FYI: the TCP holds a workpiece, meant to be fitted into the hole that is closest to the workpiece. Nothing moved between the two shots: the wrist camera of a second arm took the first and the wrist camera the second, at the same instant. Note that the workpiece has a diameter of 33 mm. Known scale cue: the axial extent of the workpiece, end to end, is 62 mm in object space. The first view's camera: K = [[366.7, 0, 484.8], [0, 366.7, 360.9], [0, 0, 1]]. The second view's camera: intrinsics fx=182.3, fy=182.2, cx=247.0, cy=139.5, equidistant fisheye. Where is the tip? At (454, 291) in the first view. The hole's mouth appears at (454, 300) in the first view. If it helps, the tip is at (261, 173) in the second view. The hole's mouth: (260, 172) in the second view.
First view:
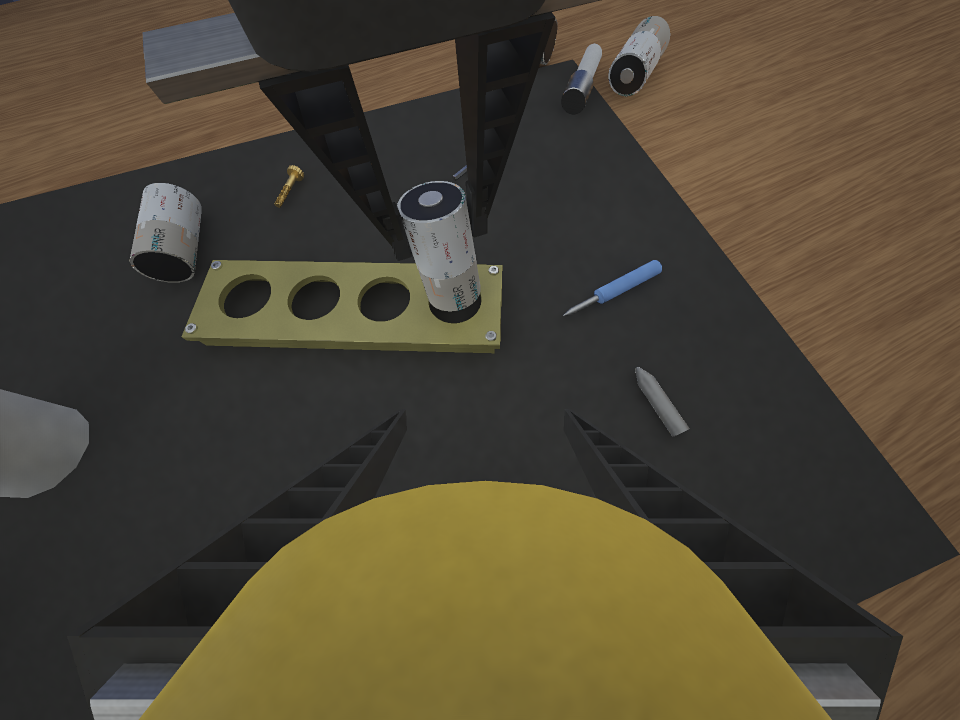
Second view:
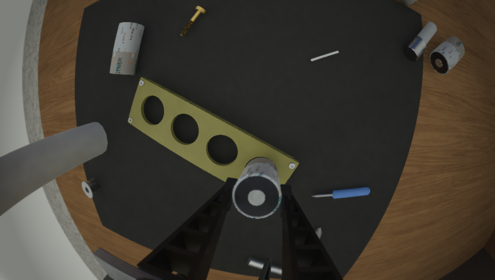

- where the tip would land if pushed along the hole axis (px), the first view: (455, 297)
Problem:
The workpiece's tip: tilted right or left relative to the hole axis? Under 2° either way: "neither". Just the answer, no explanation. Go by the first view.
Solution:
right
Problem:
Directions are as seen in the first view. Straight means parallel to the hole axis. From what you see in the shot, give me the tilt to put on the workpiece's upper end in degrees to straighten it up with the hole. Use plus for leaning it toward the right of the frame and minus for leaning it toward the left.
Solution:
2.8°
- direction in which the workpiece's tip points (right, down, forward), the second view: [0.12, -0.08, 0.99]
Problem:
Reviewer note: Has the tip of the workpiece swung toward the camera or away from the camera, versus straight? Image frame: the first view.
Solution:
The tip has swung 10.9° toward the camera.
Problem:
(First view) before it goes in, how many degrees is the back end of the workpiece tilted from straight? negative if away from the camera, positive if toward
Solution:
-10.9°
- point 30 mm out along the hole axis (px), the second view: (258, 186)
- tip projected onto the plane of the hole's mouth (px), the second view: (261, 170)
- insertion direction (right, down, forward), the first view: [0.03, 0.39, 0.92]
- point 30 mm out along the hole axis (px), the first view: (449, 270)
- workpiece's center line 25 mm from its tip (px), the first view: (446, 259)
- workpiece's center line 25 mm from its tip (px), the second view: (259, 181)
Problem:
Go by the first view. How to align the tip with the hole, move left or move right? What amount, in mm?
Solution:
0.5 mm left
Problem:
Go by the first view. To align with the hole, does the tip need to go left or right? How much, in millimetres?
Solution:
0.5 mm left
